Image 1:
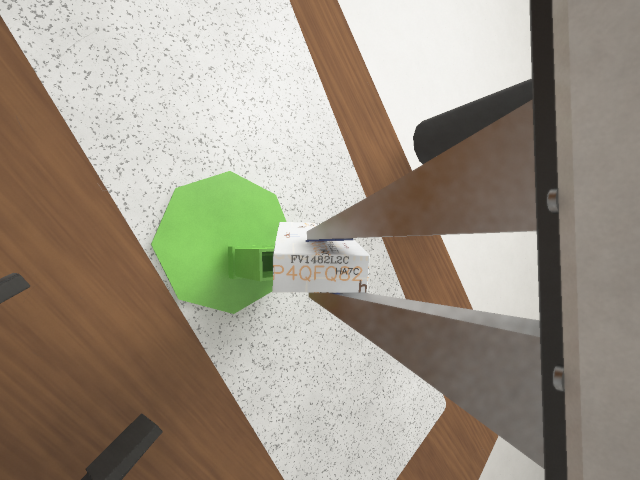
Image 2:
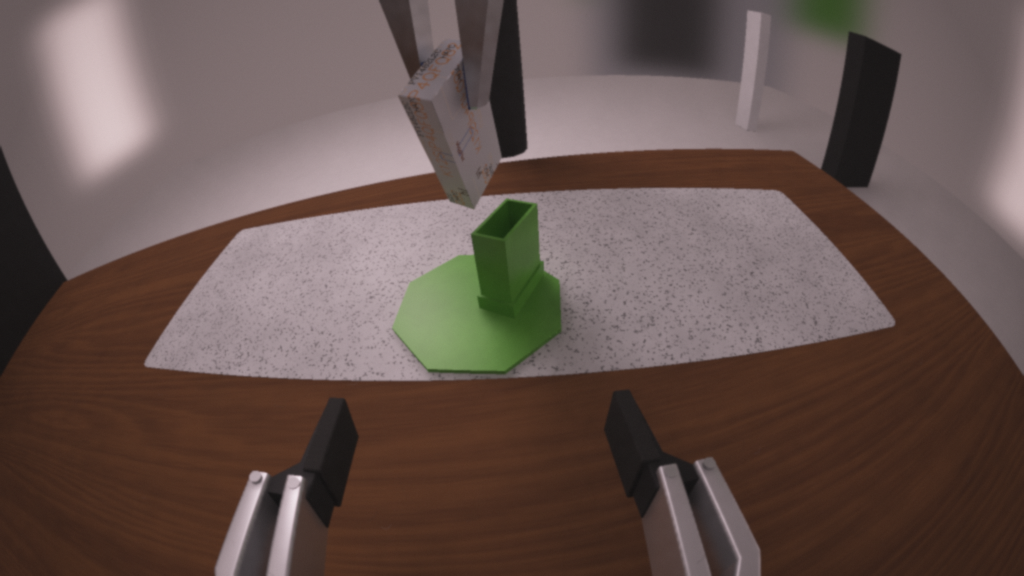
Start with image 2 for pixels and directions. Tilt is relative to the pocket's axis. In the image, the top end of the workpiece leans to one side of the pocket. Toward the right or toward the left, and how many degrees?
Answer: Toward the left, 5.0°
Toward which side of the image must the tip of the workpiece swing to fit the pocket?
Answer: Left
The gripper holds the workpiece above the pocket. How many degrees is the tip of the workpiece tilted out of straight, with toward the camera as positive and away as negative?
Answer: -31.3°
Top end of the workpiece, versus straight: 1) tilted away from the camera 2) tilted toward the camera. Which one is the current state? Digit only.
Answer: 2
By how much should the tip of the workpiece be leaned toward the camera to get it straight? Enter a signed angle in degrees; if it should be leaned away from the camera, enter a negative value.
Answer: 31.3°
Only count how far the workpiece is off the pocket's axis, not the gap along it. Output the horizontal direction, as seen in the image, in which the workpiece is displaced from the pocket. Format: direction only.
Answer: left
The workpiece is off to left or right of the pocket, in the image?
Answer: Left
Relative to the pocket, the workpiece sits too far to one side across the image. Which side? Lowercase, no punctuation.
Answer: left
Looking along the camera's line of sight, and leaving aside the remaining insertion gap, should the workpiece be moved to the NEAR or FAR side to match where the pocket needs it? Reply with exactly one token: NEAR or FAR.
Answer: NEAR
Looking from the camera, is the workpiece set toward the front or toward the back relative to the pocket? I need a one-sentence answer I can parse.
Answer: It is set toward the back.
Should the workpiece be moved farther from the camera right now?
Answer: No
